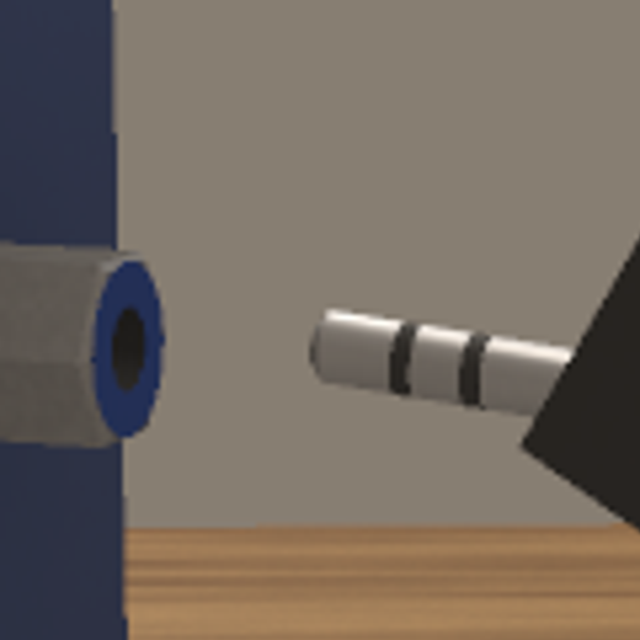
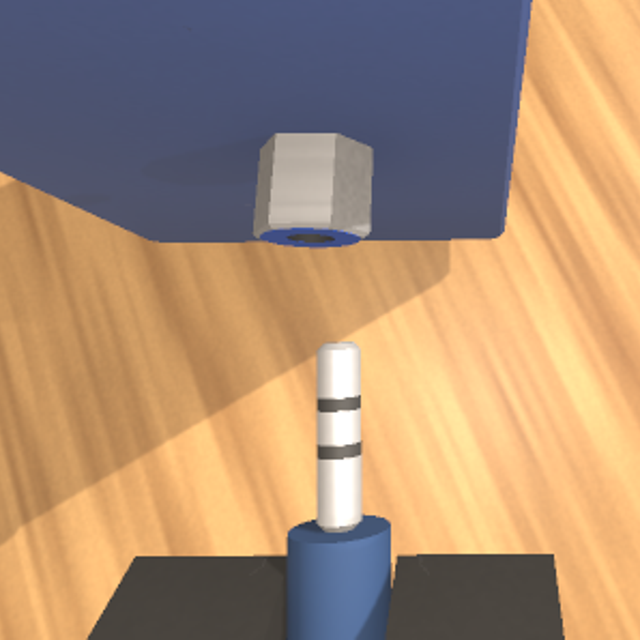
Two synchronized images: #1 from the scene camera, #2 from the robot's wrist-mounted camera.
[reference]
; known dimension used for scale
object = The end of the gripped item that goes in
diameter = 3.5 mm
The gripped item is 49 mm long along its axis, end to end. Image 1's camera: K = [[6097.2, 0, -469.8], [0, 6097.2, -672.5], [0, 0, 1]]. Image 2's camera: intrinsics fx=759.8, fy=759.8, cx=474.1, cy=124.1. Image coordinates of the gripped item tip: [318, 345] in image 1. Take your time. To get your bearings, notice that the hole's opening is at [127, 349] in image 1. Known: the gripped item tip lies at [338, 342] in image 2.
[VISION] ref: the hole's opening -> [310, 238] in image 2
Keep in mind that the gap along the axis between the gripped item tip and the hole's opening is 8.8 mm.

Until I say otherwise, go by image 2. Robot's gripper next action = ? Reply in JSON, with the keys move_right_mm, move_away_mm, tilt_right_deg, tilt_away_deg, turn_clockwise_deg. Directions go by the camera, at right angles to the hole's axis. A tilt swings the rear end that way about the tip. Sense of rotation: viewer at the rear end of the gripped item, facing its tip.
{"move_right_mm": -2.8, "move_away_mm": 0.9, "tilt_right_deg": -3, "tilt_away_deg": -5, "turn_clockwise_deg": 0}
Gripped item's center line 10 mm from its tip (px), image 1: [516, 377]
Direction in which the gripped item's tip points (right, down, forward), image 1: [-0.89, -0.08, 0.46]
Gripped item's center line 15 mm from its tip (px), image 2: [339, 542]
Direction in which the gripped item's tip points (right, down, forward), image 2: [-0.05, -0.97, 0.24]
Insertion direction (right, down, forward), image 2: [-0.01, -0.94, 0.34]
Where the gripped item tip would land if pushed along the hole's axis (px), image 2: [344, 237]
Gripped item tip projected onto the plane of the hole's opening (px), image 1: [151, 334]
